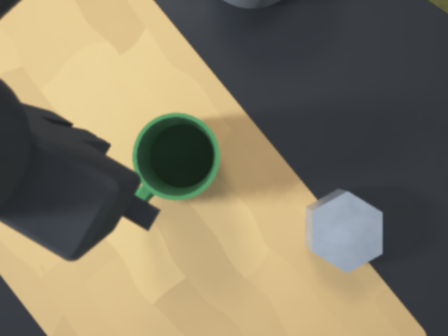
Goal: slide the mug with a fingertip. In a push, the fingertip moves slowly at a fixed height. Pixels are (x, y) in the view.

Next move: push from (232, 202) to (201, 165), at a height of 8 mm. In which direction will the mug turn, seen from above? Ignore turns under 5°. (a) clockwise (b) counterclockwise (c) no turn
b
